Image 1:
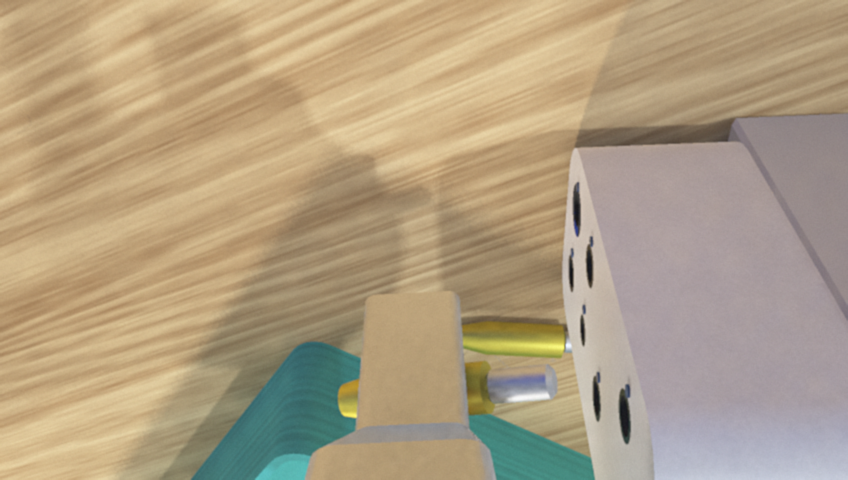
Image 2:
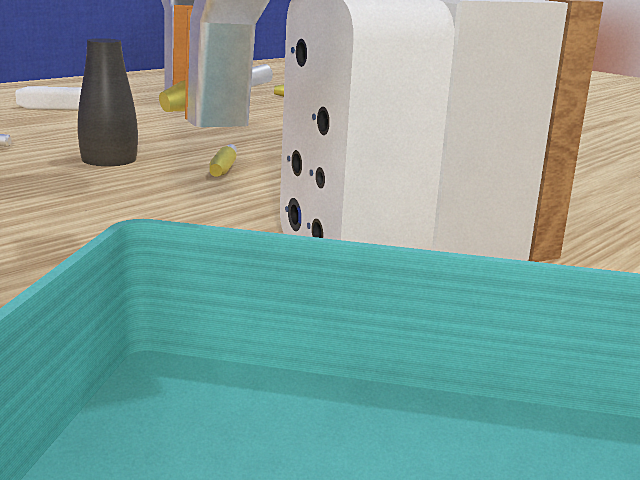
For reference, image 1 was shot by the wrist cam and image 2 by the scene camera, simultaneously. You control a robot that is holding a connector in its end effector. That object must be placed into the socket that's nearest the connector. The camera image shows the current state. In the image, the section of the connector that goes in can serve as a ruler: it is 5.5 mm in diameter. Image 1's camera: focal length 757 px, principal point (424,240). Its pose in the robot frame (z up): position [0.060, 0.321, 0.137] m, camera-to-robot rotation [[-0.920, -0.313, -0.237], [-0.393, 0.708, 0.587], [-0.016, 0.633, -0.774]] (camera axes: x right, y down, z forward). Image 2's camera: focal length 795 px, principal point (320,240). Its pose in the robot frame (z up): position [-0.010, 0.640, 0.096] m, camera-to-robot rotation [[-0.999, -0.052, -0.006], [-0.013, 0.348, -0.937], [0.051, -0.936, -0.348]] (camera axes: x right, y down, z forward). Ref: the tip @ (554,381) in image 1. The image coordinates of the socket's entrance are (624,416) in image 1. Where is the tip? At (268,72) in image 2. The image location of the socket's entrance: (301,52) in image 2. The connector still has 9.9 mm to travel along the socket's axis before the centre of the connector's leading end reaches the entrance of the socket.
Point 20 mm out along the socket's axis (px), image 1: (492,419)
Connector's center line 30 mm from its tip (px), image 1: (381,396)
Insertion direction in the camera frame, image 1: [1.00, -0.03, -0.05]
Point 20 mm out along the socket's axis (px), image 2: (239,53)
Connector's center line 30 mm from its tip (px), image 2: (185,96)
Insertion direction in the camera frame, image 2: [0.90, -0.11, 0.42]
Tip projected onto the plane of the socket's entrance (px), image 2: (298,71)
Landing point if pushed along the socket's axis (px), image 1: (618,379)

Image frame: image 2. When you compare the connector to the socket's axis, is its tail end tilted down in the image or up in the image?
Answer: Down

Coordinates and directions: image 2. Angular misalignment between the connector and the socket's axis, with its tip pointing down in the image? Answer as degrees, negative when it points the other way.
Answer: -11

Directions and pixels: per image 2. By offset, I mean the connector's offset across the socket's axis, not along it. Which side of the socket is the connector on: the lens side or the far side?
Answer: the far side

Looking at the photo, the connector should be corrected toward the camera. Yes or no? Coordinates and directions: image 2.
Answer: Yes

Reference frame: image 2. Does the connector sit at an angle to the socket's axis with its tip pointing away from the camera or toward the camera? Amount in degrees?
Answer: Away, 15 degrees

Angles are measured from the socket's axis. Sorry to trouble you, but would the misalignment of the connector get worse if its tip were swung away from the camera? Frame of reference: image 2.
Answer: Yes

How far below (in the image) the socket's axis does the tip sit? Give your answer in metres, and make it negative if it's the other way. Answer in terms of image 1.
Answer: -0.0056
